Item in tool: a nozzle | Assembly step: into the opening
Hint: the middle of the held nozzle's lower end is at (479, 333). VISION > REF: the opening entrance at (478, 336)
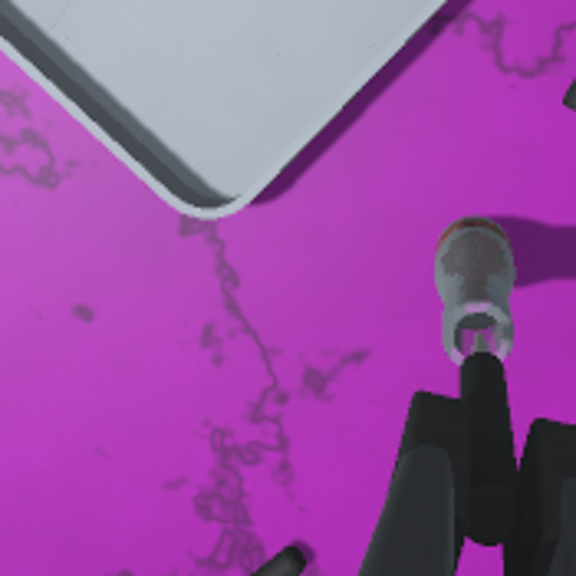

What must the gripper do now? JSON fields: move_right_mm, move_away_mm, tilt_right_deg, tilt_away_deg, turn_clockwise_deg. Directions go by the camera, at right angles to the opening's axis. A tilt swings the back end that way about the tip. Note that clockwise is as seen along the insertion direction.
{"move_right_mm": -0.3, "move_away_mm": 1.0, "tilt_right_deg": 0, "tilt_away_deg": 0, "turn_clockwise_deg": 0}
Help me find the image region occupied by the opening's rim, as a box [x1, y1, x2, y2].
[453, 312, 502, 360]
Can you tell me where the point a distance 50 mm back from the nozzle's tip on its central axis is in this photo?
(486, 451)
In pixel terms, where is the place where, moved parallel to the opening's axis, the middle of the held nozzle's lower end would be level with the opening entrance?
(479, 331)
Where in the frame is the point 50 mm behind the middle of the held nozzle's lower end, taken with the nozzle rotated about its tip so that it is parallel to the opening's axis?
(486, 451)
